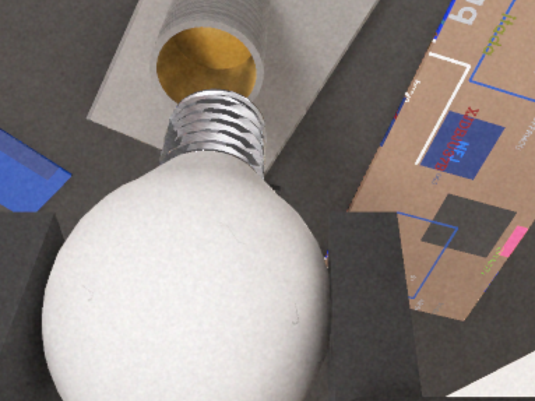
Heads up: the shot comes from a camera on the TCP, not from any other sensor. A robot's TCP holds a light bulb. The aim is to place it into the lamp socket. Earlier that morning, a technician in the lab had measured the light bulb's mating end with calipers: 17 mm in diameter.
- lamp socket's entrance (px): [206, 72]
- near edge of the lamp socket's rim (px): [215, 28]
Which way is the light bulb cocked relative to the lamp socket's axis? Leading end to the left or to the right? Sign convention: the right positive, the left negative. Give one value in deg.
-1
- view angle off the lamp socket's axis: 31 deg
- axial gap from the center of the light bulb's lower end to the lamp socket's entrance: 9.6 mm
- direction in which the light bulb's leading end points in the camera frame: [-0.02, -0.59, 0.81]
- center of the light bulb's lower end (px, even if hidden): [218, 126]
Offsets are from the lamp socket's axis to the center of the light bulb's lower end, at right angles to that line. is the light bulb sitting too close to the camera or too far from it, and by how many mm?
too far from the camera, 4.5 mm
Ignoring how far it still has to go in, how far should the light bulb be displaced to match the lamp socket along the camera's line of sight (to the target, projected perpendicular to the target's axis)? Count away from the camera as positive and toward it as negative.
-4.5 mm
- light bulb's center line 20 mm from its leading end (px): [206, 207]
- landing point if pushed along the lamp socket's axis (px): [223, 97]
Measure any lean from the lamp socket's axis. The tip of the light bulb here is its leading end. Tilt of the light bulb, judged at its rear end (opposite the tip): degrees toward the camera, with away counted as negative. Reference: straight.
-3°
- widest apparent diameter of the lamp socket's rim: 101 px
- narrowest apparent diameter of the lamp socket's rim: 85 px
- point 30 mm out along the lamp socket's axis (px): [182, 175]
